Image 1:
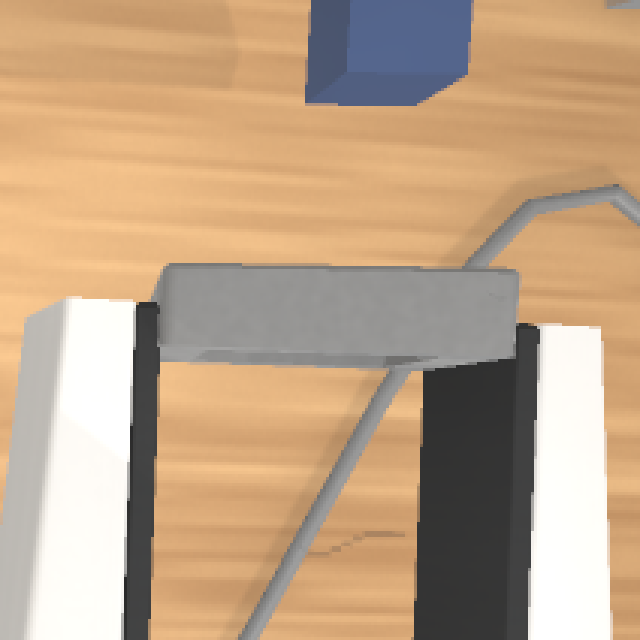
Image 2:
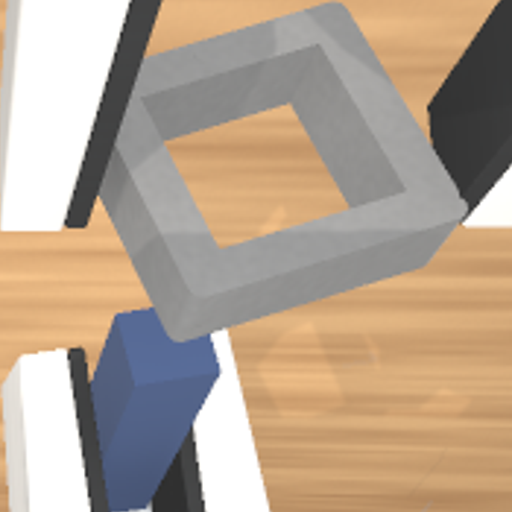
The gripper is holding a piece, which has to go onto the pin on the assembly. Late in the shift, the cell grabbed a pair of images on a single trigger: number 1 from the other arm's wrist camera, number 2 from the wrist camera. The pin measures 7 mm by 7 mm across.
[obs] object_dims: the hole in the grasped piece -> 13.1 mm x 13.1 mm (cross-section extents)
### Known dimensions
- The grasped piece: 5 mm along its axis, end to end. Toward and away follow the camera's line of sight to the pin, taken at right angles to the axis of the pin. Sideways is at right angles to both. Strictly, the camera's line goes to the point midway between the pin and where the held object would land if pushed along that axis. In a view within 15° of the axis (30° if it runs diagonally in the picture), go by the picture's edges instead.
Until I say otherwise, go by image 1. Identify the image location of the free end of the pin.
(381, 90)

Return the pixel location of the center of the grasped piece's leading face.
(308, 284)

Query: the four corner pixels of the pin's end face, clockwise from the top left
(304, 104), (346, 72), (467, 74), (413, 106)

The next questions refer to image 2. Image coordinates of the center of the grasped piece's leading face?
(243, 198)

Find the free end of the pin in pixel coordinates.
(167, 342)

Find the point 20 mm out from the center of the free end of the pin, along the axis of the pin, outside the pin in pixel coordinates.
(258, 140)

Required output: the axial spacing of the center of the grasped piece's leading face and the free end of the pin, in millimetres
11.7

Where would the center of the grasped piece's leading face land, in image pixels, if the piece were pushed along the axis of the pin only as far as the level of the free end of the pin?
(192, 307)

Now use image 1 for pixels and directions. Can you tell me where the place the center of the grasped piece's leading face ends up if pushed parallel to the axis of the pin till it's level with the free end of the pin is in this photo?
(319, 101)

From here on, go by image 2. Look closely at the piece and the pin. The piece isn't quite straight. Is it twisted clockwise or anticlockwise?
anticlockwise

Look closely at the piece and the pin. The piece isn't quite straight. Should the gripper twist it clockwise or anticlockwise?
clockwise

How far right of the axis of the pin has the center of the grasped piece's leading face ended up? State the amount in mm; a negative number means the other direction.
+0.7

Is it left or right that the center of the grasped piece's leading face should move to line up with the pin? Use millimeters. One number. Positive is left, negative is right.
+0.7

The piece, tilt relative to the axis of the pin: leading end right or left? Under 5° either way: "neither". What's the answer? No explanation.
neither

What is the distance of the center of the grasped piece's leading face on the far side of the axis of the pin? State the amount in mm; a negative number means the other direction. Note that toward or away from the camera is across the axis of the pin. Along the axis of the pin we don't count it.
+3.9

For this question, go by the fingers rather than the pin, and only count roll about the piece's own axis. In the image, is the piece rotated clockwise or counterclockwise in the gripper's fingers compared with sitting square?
counterclockwise

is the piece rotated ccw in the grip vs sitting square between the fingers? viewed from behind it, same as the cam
yes
